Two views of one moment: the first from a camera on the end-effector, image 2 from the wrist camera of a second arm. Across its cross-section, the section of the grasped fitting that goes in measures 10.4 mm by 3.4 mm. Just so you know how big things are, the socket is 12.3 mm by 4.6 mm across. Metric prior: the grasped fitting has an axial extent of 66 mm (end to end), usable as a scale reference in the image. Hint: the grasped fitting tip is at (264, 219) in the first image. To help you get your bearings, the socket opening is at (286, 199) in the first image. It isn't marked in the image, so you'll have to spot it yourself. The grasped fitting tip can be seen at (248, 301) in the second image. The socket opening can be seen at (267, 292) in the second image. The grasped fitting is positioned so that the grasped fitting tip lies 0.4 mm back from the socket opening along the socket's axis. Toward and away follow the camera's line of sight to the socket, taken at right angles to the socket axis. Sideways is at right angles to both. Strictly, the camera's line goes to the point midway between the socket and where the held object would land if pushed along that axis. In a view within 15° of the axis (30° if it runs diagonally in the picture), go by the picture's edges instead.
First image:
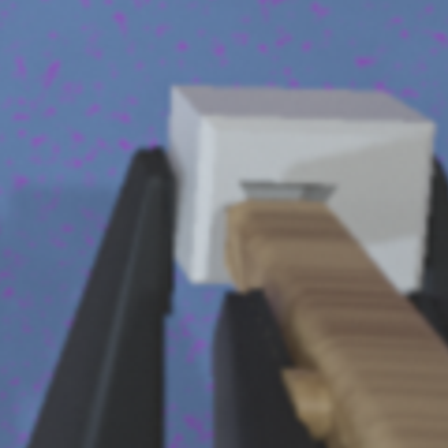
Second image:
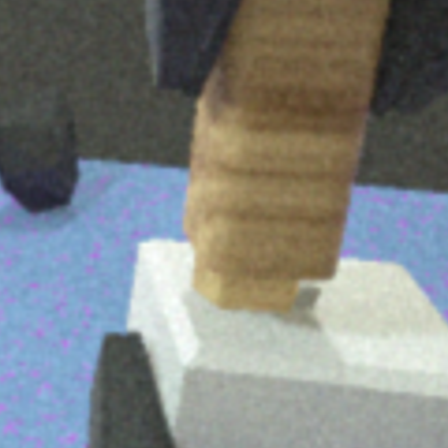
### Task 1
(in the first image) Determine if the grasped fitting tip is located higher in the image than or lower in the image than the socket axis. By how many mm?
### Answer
Lower, 2.8 mm
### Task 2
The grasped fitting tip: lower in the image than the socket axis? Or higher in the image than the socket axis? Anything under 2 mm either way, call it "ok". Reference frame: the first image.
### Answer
Lower
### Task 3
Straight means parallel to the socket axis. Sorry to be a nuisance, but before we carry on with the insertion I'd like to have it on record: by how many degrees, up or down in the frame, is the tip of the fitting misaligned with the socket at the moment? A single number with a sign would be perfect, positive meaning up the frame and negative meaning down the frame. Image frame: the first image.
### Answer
+3°
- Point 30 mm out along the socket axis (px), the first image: (392, 308)
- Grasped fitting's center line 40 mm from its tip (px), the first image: (388, 402)
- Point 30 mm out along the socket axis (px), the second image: (320, 22)
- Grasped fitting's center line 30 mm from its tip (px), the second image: (291, 30)
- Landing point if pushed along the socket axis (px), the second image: (247, 304)
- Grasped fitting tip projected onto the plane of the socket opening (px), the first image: (263, 218)
